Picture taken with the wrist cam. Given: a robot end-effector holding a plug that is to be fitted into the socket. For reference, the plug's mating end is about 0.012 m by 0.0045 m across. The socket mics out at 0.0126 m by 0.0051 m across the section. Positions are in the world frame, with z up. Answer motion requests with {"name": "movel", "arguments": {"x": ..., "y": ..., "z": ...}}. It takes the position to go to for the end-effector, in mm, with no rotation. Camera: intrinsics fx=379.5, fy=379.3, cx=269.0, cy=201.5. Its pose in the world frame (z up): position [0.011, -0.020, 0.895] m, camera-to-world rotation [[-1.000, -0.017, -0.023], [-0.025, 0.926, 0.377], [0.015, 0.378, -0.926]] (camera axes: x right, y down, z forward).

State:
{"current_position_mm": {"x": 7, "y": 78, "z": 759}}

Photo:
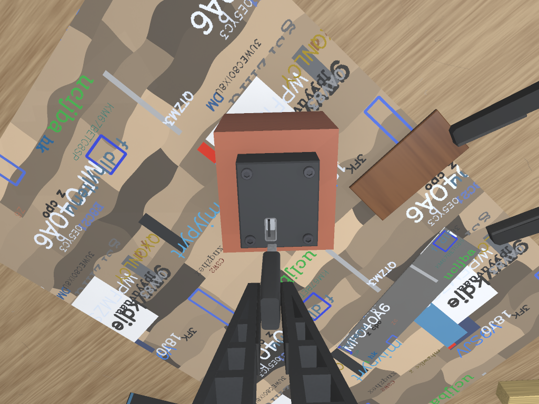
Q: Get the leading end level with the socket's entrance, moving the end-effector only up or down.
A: {"name": "movel", "arguments": {"x": 7, "y": 78, "z": 744}}
